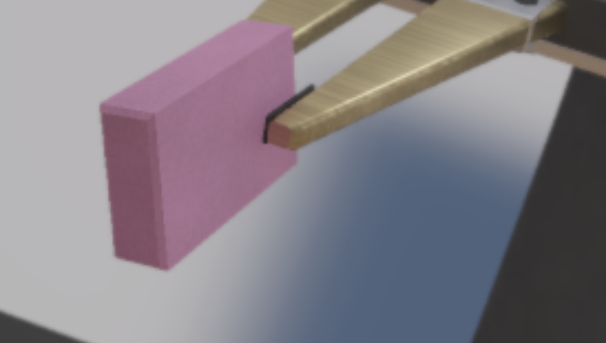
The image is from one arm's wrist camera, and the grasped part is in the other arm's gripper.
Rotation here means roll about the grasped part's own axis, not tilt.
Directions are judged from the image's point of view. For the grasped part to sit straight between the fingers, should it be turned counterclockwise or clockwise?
clockwise
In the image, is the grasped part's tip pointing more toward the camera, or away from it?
toward
